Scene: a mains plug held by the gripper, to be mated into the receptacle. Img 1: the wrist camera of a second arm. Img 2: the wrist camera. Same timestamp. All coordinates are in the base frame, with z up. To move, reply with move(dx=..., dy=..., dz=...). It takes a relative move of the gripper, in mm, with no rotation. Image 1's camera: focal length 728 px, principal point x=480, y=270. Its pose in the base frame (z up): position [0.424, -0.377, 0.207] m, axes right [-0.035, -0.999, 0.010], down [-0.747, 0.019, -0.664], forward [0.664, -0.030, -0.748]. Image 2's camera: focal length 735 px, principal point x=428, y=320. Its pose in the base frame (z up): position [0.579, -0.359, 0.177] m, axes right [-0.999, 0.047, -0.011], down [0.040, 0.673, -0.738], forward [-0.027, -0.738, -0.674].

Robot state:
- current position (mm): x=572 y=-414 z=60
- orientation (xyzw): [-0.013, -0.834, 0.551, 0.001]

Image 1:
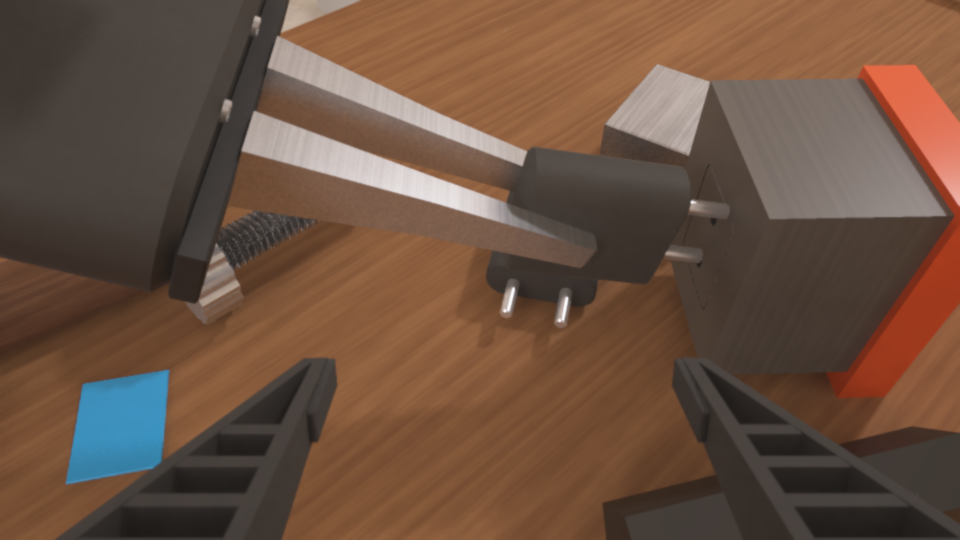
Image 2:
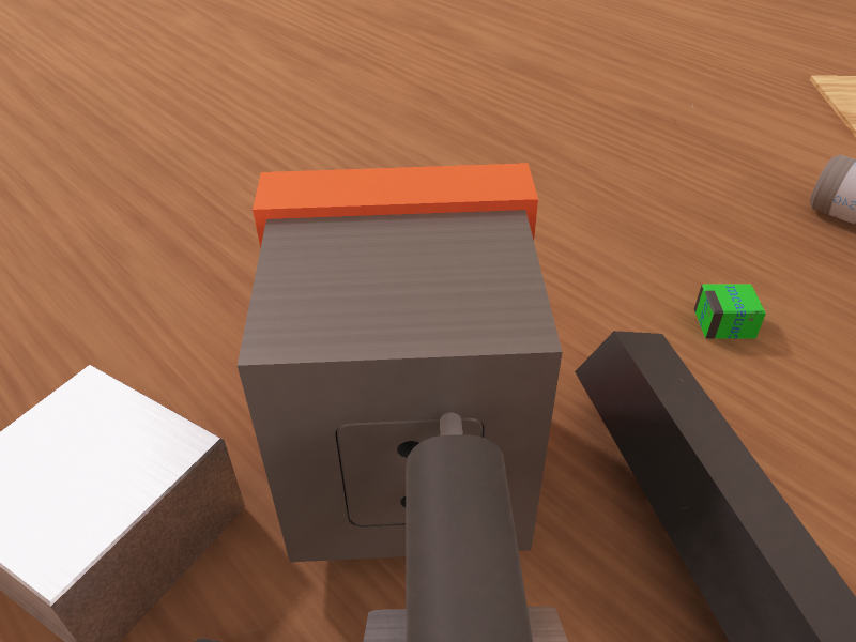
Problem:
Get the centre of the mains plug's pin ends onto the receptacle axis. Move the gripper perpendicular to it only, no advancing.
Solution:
move(dx=8, dy=0, dz=-10)
